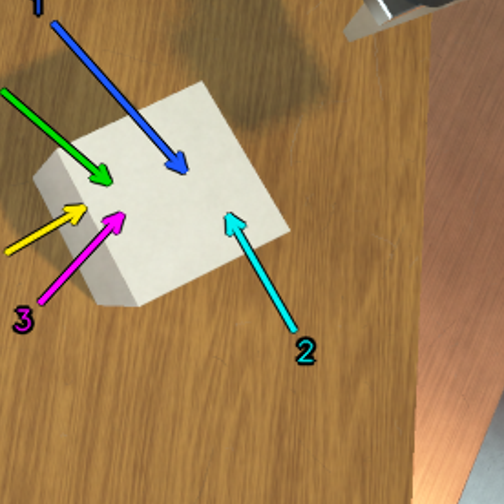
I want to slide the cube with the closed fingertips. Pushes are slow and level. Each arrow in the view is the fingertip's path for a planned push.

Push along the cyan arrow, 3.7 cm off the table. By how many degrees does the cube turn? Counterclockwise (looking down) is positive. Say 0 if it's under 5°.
10

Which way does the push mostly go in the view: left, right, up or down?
up
